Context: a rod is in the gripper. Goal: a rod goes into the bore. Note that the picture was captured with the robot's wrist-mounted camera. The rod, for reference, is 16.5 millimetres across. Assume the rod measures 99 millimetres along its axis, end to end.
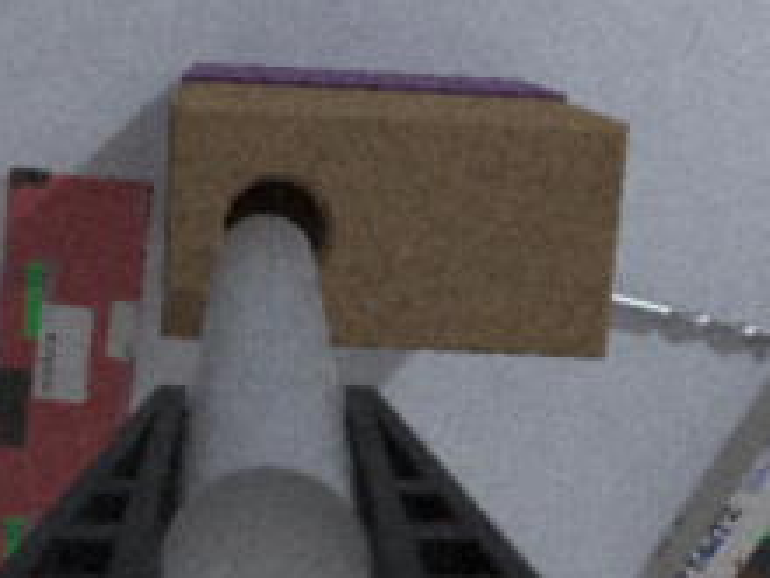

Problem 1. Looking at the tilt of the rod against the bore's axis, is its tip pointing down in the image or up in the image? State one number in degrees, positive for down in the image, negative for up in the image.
0
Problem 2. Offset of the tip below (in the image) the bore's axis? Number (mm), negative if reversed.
3.1
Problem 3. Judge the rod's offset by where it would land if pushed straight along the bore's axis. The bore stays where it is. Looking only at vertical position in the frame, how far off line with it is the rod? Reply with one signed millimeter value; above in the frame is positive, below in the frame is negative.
-3.1 mm
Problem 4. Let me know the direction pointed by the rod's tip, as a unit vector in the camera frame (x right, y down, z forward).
[0.00, -0.15, 0.99]
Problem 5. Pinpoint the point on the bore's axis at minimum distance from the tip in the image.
(275, 244)
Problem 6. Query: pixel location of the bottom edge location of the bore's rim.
(274, 282)
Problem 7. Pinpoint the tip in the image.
(264, 262)
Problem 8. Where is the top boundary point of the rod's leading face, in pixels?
(264, 214)
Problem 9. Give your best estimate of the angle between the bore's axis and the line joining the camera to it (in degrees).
12
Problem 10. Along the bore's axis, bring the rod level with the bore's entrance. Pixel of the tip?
(264, 249)
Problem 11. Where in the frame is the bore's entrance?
(274, 232)
